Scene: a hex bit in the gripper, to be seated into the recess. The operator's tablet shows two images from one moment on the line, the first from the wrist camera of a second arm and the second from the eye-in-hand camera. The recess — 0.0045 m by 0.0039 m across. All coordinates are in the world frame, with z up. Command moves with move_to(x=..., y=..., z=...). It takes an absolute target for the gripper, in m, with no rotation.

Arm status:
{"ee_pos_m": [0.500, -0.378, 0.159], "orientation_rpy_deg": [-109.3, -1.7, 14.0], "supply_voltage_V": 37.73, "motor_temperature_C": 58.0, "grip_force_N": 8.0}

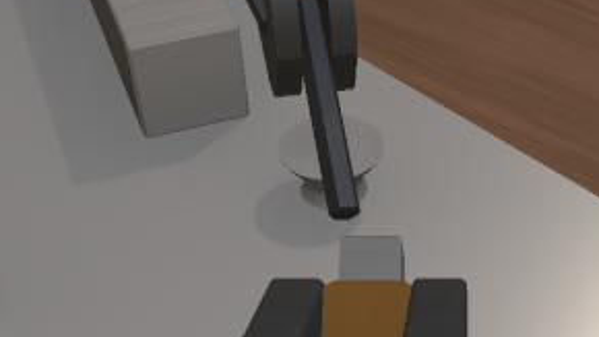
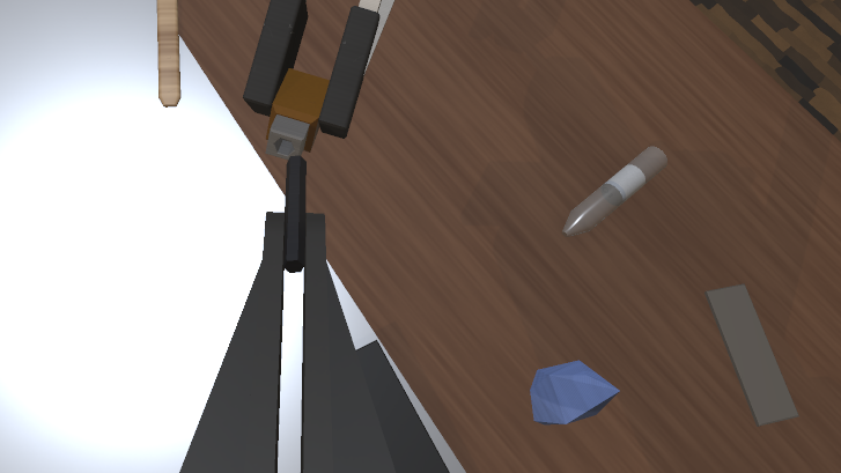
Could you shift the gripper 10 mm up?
move_to(x=0.500, y=-0.378, z=0.169)
